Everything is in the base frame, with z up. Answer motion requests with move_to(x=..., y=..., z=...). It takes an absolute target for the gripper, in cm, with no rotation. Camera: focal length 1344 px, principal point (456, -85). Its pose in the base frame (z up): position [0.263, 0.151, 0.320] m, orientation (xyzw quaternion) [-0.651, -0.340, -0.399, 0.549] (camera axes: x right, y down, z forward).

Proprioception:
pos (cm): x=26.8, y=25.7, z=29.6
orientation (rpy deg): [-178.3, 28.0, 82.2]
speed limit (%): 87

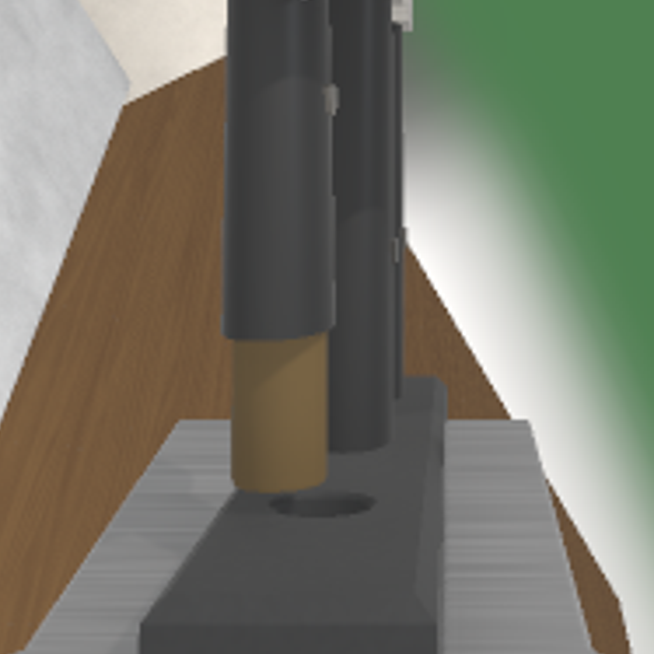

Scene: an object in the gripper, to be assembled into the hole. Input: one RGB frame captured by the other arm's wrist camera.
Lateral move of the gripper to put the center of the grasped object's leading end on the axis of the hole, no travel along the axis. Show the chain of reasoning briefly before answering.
Now at x=26.8, y=25.7, z=29.6
Move by x=0.2, y=0.1, z=0.3
x: 26.8 + 0.2 = 27.0
y: 25.7 + 0.1 = 25.8
z: 29.6 + 0.3 = 29.9
Answer: move_to(x=27.0, y=25.8, z=29.9)
